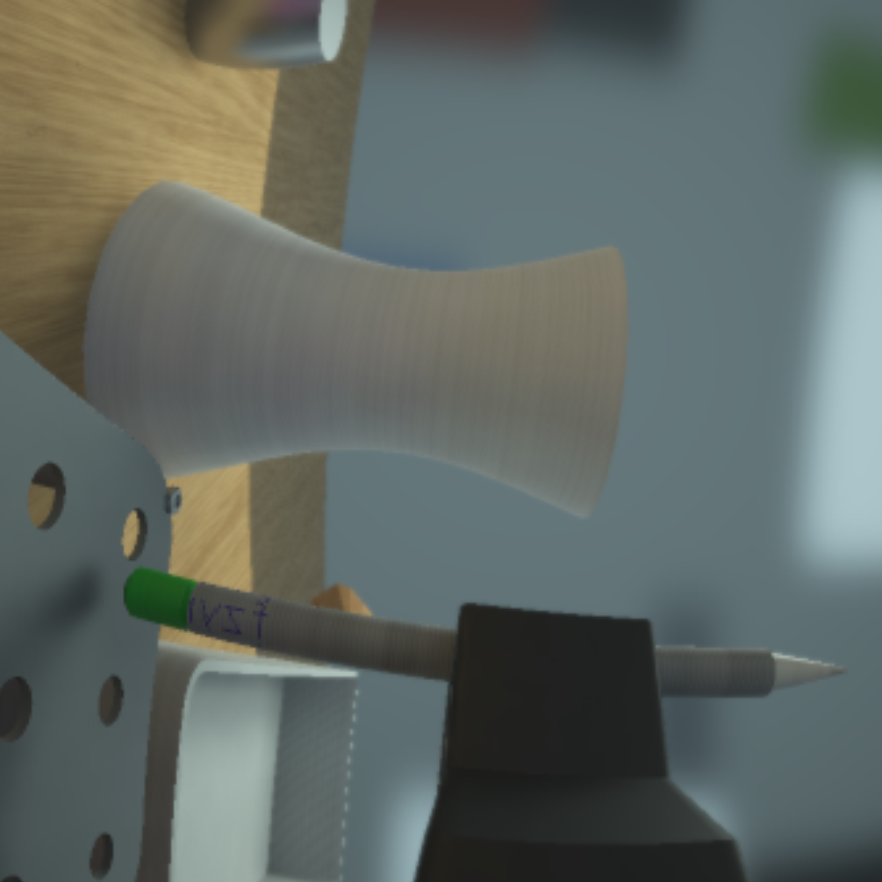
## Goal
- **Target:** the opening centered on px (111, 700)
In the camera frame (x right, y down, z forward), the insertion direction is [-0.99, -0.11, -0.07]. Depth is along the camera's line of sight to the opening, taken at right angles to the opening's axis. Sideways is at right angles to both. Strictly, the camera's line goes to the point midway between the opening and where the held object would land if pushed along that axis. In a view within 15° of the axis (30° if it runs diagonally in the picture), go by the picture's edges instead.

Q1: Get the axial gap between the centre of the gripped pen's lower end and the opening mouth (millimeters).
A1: 5.1 mm
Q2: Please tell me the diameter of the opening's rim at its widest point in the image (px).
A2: 52 px
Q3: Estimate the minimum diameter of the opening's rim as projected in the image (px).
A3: 24 px
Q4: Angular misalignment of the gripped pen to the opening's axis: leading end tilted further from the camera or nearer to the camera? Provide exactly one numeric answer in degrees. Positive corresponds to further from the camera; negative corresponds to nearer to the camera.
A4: -1
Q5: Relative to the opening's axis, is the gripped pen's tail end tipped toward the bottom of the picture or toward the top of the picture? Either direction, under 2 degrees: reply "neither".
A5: neither
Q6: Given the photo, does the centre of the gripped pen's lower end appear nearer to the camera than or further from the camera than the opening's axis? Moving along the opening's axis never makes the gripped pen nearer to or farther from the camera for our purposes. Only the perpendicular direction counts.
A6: Nearer
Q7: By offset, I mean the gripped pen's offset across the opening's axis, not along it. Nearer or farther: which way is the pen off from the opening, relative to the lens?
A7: Nearer
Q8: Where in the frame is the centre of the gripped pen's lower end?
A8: [131, 590]
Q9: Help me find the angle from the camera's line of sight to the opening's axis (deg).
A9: 64 degrees
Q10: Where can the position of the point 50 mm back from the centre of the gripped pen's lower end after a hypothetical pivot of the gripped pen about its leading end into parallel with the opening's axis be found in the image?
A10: [496, 649]
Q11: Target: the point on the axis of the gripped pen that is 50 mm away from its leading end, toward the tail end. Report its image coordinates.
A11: [494, 659]
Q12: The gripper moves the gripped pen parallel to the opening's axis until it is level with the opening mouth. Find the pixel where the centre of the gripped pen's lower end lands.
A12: [101, 582]
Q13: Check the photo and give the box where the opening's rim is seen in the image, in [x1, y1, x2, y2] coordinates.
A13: [98, 674, 123, 726]
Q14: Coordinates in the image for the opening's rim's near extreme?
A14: [98, 699]
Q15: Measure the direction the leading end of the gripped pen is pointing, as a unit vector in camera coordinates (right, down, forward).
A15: [-0.99, -0.14, -0.08]
